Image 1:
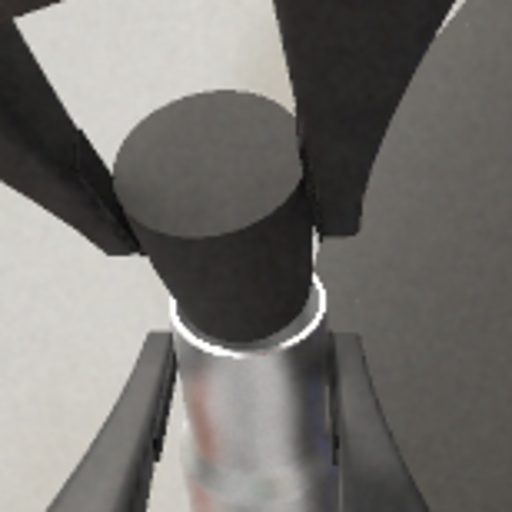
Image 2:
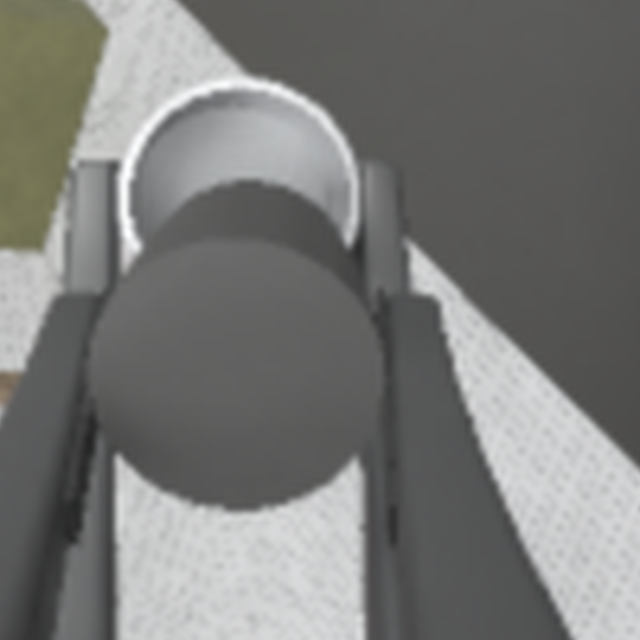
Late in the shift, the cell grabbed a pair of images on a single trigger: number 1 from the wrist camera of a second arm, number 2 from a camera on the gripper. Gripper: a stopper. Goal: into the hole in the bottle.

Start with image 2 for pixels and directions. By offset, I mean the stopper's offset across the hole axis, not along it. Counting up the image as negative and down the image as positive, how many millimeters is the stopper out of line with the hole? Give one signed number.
+10.7 mm
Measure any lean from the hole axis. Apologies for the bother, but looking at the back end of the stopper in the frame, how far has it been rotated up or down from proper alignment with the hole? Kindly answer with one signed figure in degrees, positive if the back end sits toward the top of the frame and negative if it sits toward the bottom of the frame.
-16°
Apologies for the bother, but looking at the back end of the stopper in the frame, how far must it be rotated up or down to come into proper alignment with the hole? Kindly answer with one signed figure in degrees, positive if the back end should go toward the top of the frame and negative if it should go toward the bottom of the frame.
+16°
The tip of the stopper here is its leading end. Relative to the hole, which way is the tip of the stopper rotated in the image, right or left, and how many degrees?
Right, 5 degrees
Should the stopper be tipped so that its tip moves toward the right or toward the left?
Its tip should move toward the left.
